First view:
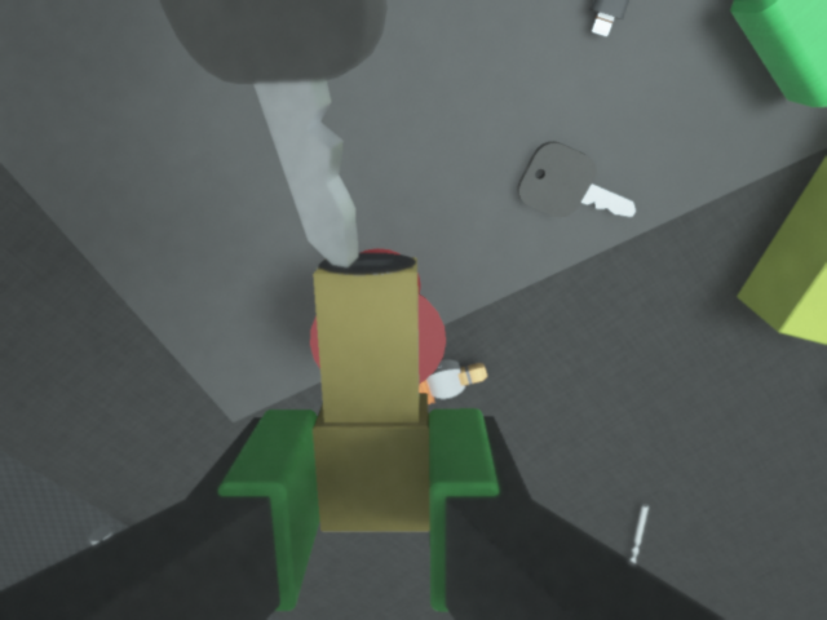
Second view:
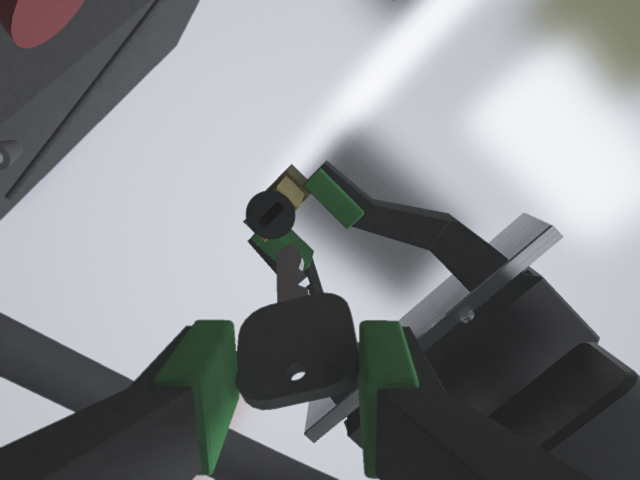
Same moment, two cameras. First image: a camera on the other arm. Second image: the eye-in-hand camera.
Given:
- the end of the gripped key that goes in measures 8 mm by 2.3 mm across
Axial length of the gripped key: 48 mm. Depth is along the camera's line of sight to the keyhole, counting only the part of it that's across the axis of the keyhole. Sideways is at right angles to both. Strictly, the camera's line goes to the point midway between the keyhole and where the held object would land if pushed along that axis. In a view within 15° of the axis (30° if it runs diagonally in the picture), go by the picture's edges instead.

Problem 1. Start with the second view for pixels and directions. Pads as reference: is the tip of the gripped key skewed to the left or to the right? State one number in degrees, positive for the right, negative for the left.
-7
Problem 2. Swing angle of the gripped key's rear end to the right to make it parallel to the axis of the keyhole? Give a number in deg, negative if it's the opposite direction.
-15
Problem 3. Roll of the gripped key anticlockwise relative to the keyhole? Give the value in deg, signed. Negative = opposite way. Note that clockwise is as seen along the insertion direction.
-31
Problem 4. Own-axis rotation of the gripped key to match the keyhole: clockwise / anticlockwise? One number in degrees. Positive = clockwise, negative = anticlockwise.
-31
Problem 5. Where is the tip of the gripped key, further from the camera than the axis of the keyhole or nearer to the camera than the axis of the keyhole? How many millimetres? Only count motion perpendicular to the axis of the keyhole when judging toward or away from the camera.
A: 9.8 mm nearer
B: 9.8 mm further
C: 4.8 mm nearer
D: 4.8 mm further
D
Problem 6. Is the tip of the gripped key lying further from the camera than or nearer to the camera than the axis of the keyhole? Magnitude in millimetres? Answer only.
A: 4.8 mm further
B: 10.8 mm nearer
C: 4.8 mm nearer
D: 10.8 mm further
A
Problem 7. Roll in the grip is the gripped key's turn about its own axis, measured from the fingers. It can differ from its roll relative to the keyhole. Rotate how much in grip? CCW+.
-12°
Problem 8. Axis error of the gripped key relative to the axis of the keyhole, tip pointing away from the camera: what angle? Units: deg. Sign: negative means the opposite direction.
-16
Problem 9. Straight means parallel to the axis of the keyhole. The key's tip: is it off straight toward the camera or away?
Toward, by 16°.
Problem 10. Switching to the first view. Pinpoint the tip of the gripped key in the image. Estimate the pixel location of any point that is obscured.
(345, 260)
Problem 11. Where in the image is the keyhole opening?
(367, 263)
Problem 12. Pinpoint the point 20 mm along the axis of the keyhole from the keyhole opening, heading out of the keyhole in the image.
(361, 116)
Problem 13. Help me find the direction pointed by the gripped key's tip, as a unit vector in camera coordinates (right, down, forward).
[0.19, 0.78, 0.59]
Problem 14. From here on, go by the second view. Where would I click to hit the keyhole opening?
(270, 215)
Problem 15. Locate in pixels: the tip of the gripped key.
(291, 247)
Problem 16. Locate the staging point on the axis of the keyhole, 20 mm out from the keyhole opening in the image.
(258, 233)
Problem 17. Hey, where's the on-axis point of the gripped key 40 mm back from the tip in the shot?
(297, 364)
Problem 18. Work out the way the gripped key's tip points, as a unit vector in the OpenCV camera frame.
[-0.08, -0.58, 0.81]
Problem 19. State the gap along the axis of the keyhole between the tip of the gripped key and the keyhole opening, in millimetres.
2.8 mm
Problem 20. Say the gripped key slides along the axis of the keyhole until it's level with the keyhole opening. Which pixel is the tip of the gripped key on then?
(292, 244)
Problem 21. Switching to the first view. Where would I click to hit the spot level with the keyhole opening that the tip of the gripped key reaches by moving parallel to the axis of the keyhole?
(346, 282)
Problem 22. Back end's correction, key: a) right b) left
a
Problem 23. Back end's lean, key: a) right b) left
b
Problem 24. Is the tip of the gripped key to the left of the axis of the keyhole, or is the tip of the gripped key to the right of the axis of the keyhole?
left
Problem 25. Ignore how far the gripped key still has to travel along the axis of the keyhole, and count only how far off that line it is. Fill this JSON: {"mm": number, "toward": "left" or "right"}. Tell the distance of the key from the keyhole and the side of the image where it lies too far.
{"mm": 3.0, "toward": "left"}
